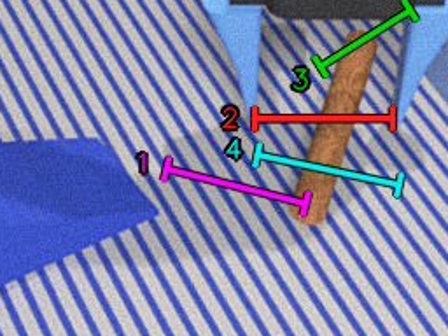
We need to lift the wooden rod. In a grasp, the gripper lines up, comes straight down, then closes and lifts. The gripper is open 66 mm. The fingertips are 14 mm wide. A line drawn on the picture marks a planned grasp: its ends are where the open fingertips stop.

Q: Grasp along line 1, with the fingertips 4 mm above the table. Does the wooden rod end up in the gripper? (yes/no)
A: no
